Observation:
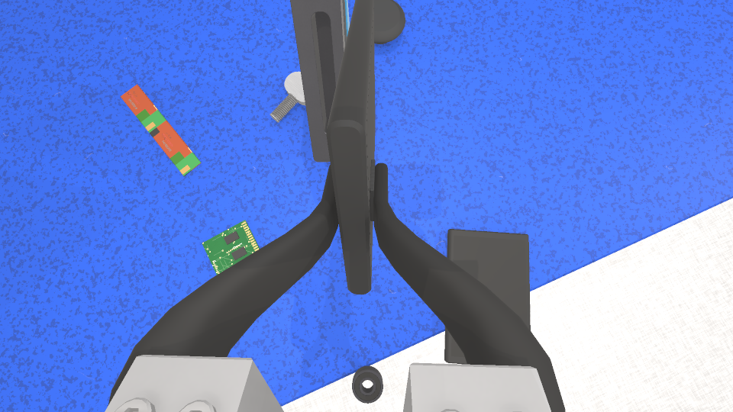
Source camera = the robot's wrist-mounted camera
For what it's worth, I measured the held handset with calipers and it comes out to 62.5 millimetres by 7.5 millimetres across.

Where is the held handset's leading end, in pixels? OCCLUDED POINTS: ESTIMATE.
(366, 71)

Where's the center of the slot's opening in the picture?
(326, 80)

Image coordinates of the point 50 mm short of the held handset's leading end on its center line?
(362, 129)

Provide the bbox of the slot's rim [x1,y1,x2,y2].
[312, 12, 338, 134]

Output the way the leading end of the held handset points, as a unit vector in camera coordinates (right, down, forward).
[0.03, -0.71, 0.70]

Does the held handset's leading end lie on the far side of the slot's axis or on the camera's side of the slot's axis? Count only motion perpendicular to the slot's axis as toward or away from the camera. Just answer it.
camera's side

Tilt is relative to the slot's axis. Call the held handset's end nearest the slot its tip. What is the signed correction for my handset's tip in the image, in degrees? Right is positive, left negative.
-1.7°

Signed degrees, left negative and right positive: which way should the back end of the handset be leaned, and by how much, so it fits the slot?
+1.7°

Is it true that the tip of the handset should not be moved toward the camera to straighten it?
Yes

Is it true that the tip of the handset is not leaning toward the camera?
No
